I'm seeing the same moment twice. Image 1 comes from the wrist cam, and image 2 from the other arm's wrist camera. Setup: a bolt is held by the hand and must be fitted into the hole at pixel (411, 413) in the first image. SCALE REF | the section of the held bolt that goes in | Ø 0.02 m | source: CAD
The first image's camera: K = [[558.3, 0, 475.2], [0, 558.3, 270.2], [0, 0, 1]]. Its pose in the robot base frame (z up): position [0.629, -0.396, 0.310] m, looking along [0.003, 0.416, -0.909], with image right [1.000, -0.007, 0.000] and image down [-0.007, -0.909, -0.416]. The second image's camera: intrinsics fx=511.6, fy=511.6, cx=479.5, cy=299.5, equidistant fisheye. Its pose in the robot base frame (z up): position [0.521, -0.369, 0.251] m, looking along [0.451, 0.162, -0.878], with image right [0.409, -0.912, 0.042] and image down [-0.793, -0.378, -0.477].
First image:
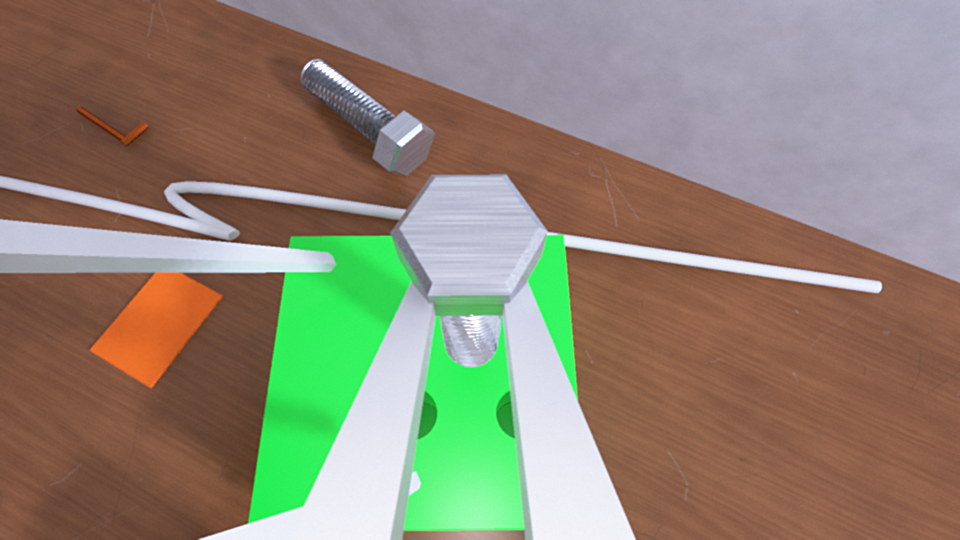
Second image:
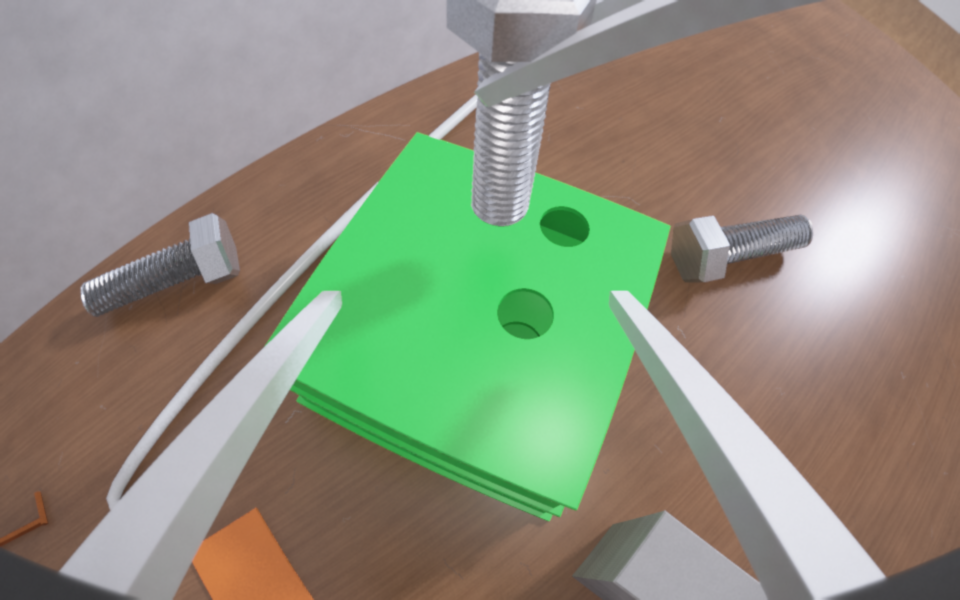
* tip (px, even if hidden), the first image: (471, 342)
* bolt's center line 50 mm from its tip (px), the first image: (470, 289)
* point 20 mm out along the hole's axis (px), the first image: (405, 403)
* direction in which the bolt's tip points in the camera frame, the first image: [0.00, 0.42, 0.91]
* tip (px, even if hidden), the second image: (499, 205)
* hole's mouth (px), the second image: (525, 313)
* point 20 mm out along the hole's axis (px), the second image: (533, 284)
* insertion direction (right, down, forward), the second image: [-0.04, 0.48, 0.88]
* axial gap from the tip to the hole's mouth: 0.0219 m
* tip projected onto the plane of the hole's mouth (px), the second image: (495, 241)
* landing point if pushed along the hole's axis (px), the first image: (471, 358)

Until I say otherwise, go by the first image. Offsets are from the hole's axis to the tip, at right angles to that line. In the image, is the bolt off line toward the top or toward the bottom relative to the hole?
Toward the top

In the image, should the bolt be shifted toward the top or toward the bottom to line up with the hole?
Toward the bottom

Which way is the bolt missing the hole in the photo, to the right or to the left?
It's missing it to the right.

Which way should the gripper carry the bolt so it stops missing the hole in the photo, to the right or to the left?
It should carry it to the left.
